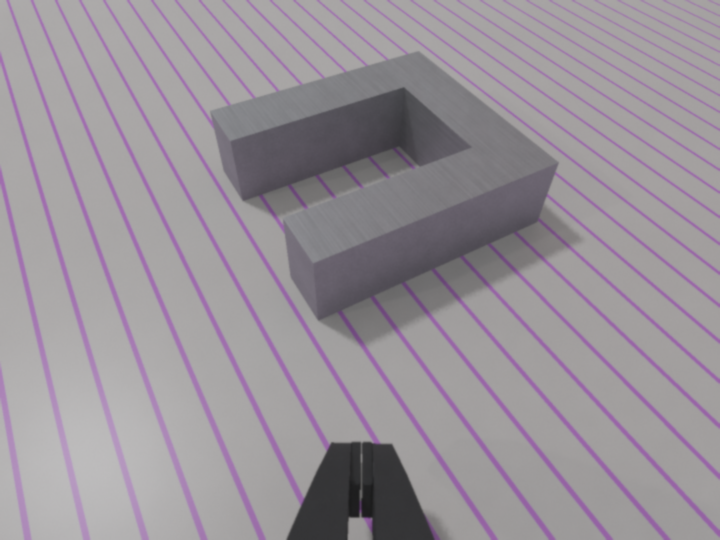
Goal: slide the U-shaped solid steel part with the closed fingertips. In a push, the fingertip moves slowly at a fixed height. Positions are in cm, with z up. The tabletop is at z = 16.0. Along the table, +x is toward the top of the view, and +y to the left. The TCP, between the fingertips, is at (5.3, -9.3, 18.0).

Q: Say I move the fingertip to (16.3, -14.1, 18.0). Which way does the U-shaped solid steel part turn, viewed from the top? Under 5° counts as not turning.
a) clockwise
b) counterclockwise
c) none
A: b
